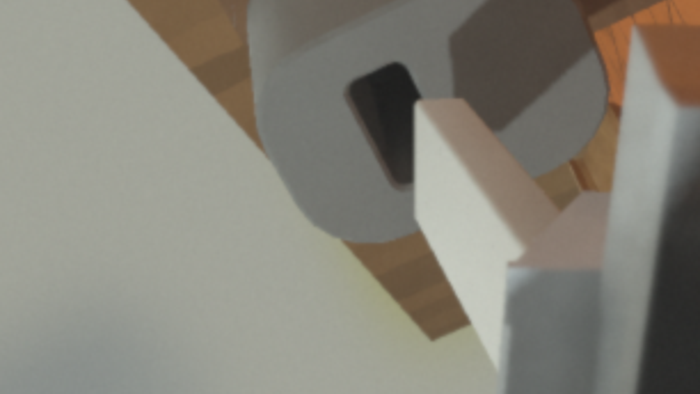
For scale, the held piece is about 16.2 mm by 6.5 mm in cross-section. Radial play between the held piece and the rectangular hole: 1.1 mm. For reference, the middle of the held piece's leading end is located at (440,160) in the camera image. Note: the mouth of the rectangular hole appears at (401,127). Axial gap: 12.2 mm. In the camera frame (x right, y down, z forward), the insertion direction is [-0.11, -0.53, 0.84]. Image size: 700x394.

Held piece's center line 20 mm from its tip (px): (472,208)
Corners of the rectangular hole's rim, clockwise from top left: (344,87), (402,59), (455,166), (399,191)
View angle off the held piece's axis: 19 deg
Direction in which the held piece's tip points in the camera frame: [-0.13, -0.33, 0.94]
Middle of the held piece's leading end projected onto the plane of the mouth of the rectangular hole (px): (425,117)
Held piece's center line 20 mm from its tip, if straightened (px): (467,243)

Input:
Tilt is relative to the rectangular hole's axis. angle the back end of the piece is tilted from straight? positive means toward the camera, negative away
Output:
+12°

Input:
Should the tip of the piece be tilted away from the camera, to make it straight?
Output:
No

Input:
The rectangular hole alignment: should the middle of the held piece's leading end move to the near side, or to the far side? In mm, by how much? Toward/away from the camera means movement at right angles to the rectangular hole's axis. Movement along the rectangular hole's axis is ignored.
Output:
0.3 mm to the far side

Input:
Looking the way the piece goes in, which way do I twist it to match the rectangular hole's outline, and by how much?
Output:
Counterclockwise, 26°

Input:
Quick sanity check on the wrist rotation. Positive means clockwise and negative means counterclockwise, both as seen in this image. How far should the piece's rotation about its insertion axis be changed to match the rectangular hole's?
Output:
-26°

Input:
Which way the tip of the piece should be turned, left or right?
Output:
It should be turned to the right.

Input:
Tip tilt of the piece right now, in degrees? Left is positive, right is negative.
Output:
+5°
